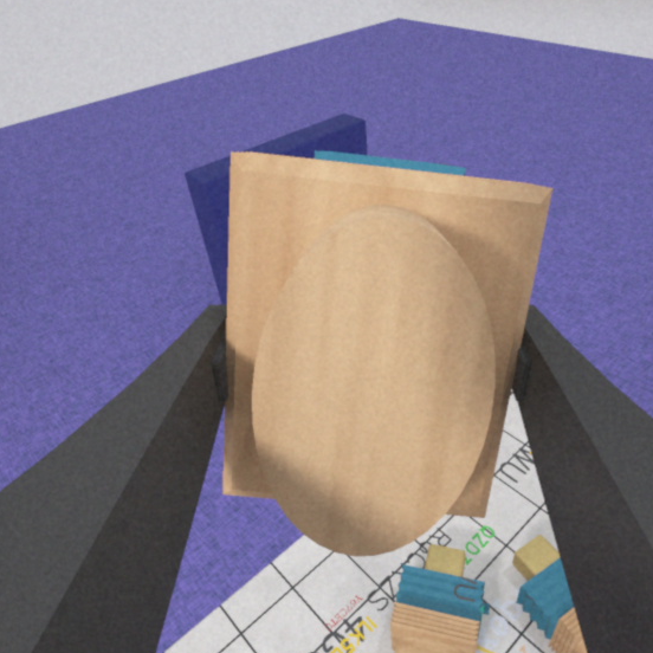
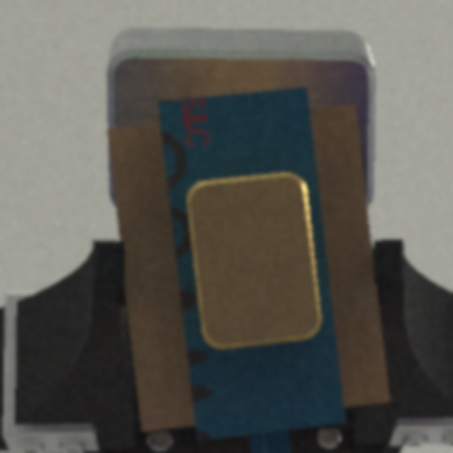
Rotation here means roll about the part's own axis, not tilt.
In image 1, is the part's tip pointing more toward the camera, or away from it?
away
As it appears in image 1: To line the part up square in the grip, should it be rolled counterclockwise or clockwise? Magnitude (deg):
counterclockwise, 6°
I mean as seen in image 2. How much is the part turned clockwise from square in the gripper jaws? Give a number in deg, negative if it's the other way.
-6
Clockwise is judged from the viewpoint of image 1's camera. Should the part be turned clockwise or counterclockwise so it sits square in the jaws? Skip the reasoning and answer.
counterclockwise
